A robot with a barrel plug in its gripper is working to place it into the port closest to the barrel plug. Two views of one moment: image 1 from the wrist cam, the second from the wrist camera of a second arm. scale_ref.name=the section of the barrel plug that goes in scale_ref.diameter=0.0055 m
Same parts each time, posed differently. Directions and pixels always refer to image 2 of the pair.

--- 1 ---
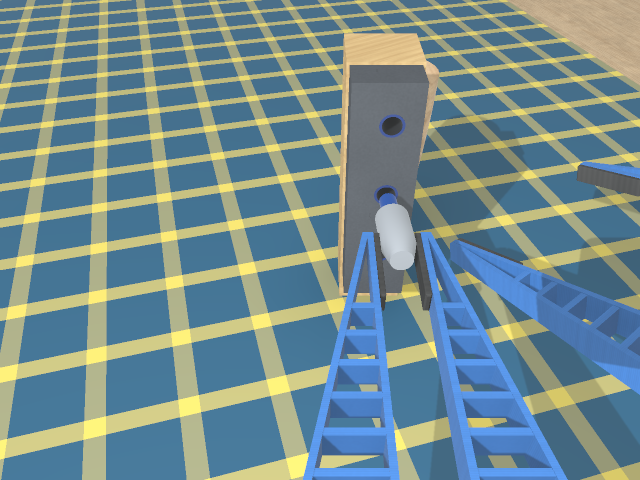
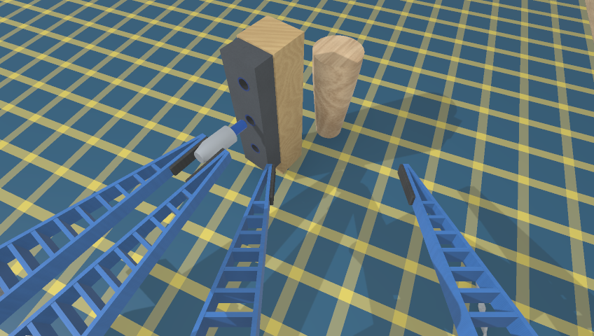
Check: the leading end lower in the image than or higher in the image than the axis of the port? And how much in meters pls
0.0009 m higher
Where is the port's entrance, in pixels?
x=250, y=120

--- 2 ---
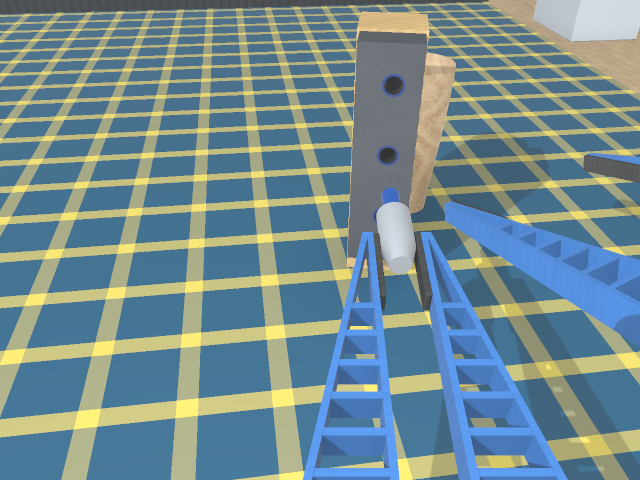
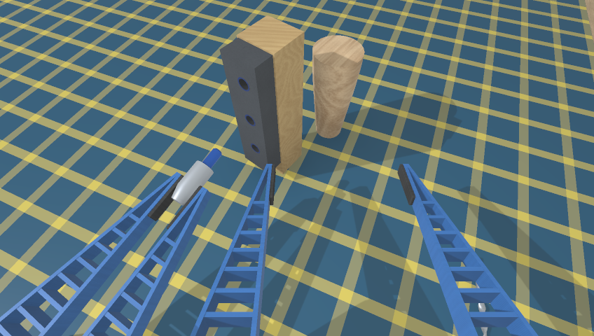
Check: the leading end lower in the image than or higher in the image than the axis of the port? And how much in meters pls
0.0014 m lower
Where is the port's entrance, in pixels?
x=250, y=120

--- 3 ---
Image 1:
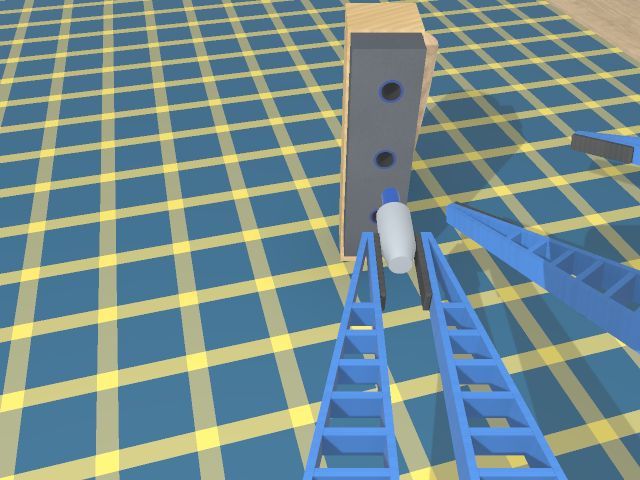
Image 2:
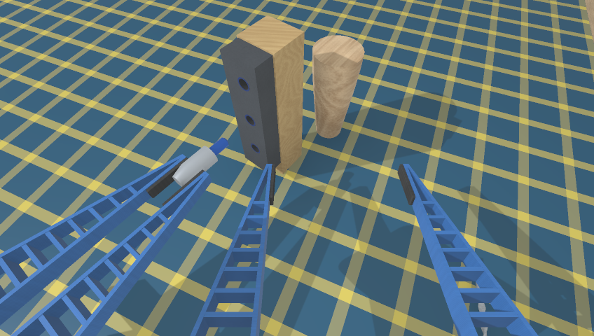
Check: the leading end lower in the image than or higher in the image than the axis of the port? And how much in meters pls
0.0000 m
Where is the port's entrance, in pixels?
x=250, y=120

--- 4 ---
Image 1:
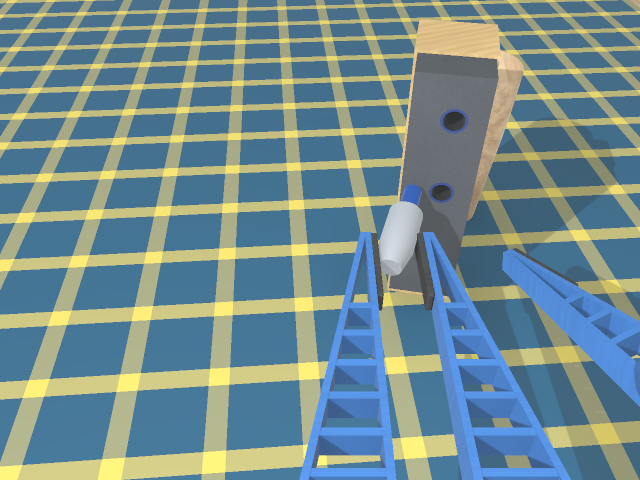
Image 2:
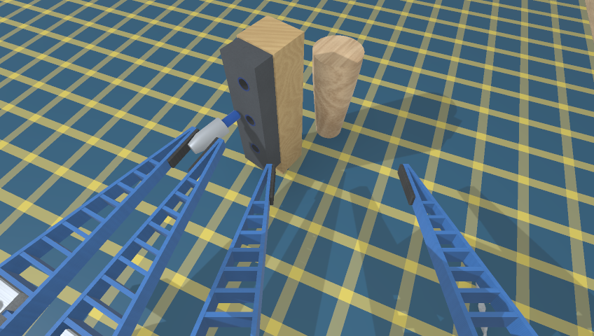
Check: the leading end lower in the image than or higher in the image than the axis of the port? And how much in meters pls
0.0071 m higher
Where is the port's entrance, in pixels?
x=250, y=120

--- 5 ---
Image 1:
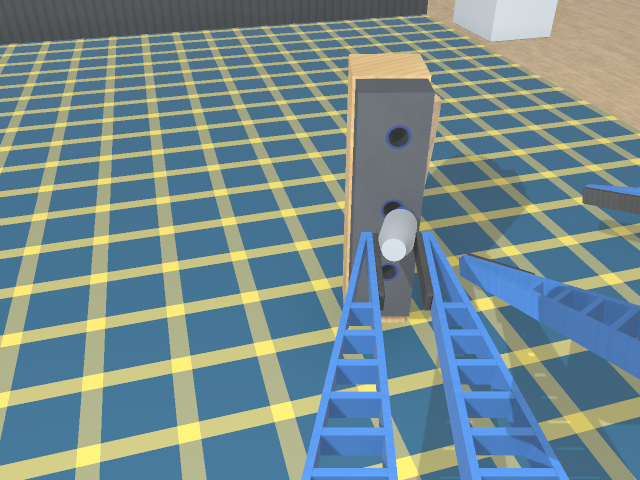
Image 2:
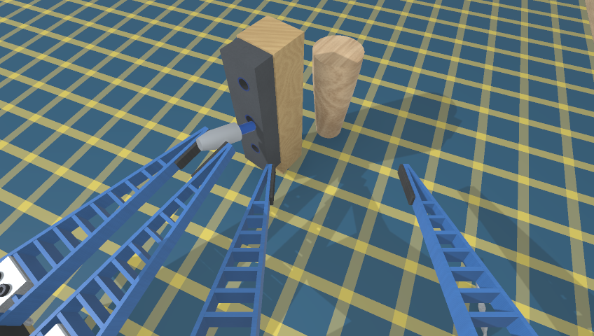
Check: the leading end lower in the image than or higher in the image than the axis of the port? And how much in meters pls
0.0034 m lower
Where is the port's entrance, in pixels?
x=250, y=120

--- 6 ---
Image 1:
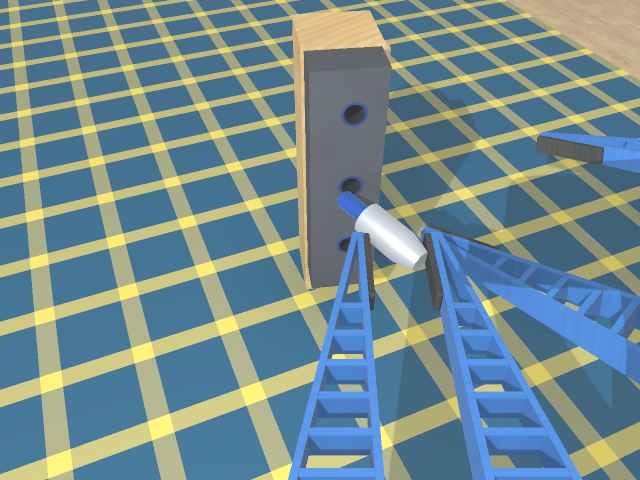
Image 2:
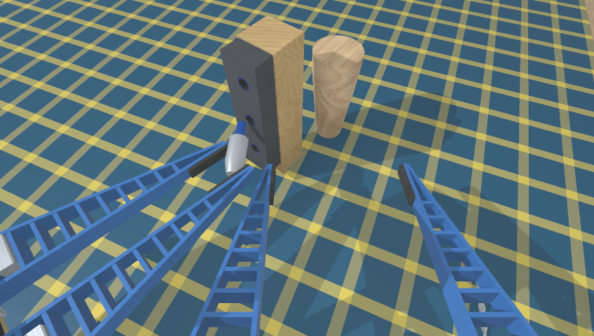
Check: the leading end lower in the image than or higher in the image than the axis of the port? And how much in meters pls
0.0019 m higher
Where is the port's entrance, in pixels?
x=250, y=120
